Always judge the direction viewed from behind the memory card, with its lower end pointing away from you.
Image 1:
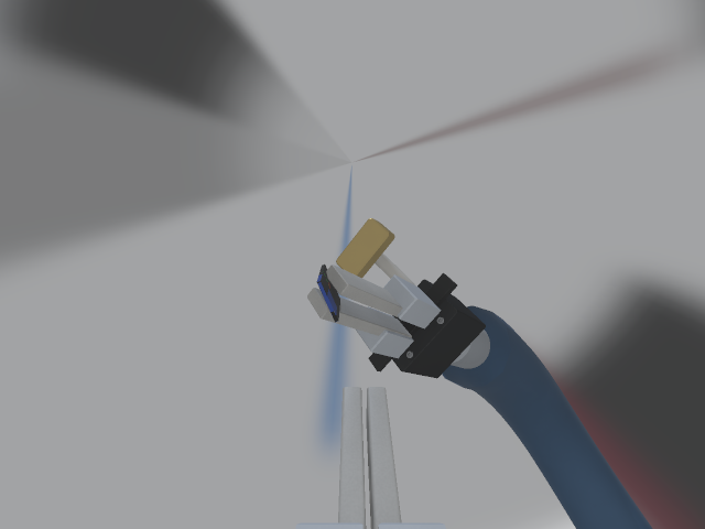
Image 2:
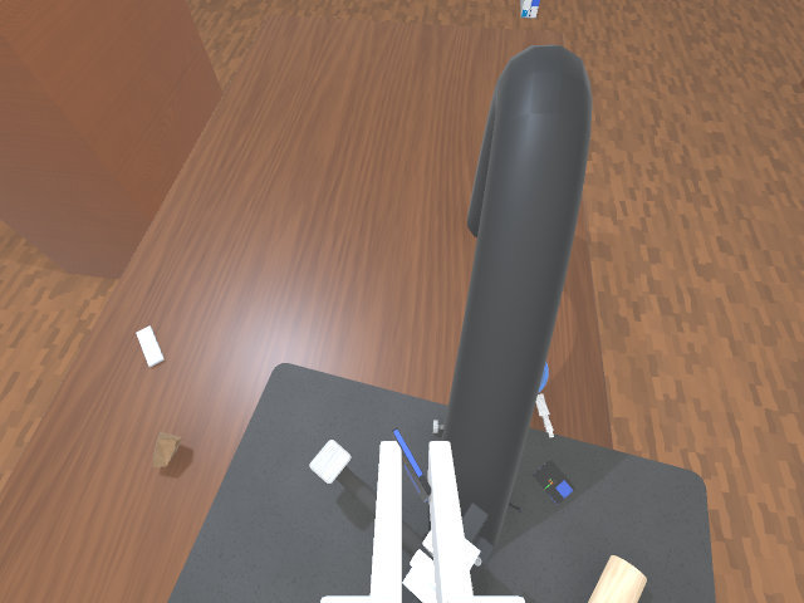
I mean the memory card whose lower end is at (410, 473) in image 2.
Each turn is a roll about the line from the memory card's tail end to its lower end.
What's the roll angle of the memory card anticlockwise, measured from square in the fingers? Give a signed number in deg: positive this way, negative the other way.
30
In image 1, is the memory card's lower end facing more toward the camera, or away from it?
toward
